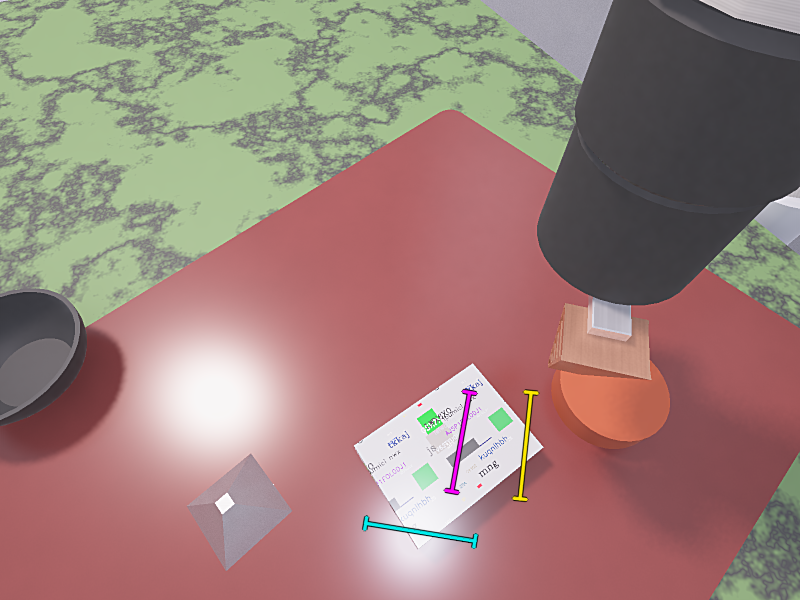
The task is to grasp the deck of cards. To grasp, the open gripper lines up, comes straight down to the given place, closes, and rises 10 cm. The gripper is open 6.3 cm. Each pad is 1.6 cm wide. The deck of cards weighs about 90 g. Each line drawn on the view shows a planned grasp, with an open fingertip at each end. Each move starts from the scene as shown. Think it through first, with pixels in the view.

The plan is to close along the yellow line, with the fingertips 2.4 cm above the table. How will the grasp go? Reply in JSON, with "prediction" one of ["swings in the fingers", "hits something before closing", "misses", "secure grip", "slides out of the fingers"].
Open fingertips: (520, 498) and (531, 392)
Way in: clear.
Between the pads: nothing. They close 0.5 cm short of it.
Answer: {"prediction": "misses"}

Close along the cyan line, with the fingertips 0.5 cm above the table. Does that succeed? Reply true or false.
Open fingertips: (365, 523) and (474, 541)
Way in: clear.
The fingers overlap it by 1.4 cm from their tips.
They meet a corner or a slope.
That's too steep for friction to hold.
Answer: false
